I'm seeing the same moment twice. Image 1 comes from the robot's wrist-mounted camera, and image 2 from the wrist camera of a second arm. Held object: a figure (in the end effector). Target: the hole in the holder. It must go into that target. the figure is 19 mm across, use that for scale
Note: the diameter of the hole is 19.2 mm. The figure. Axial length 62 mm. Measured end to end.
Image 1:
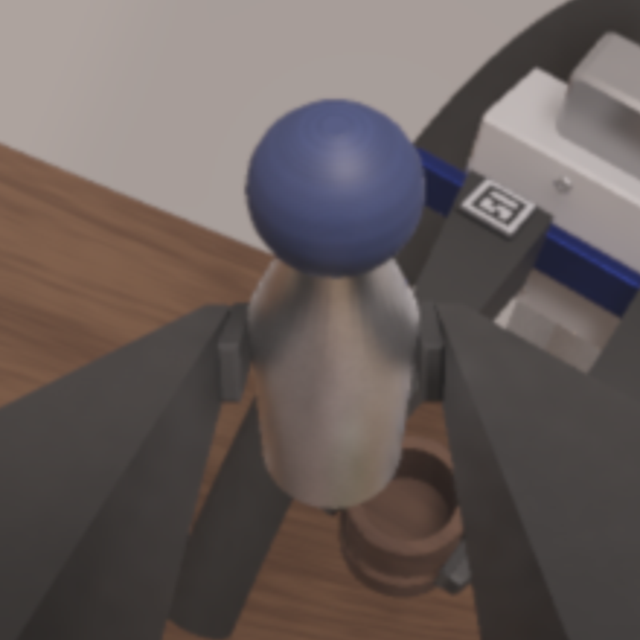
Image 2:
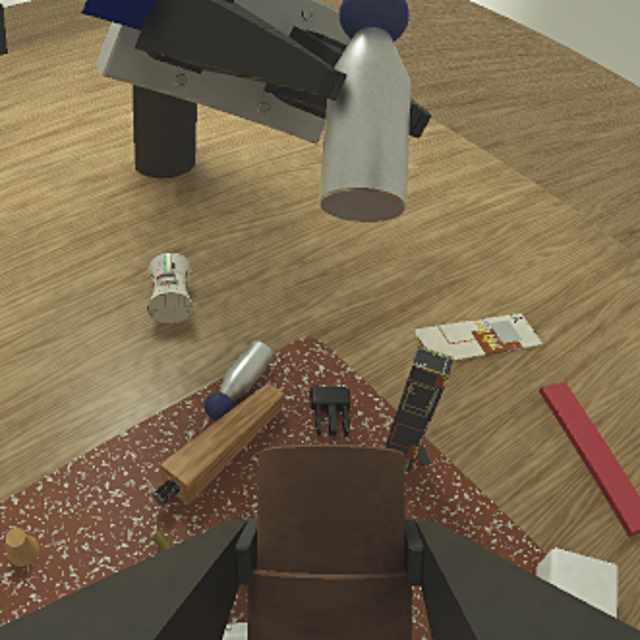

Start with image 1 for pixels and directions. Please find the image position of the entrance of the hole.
(409, 493)

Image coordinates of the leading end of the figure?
(331, 447)

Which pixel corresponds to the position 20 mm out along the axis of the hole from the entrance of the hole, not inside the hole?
(415, 458)

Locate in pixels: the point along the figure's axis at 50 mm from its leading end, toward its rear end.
(334, 214)

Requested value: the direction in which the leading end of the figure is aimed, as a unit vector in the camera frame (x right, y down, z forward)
[-0.03, 0.65, 0.76]

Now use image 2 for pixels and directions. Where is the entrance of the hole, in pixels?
(332, 453)

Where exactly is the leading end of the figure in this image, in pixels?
(362, 207)

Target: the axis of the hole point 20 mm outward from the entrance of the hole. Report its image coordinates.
(334, 339)

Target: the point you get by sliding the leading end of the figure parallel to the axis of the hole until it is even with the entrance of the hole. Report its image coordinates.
(359, 463)

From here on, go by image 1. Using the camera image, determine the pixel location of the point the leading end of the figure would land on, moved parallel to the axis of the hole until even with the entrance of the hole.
(336, 549)

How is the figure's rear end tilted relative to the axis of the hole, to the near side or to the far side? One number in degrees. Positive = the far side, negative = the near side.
6

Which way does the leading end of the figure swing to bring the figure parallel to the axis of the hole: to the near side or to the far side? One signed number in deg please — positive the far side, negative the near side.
6

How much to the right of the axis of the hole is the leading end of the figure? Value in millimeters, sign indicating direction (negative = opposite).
-13.1

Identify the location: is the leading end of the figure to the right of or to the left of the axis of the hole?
Left

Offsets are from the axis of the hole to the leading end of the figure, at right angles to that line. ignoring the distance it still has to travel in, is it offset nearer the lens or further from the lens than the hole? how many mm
nearer the lens, 12.5 mm

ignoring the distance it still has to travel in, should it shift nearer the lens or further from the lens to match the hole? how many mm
further from the lens, 12.5 mm

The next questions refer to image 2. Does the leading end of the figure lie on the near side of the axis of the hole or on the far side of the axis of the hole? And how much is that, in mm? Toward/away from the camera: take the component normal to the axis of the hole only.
Far side, 17.4 mm

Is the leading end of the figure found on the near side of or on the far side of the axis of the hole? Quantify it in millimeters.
Far side, 17.4 mm
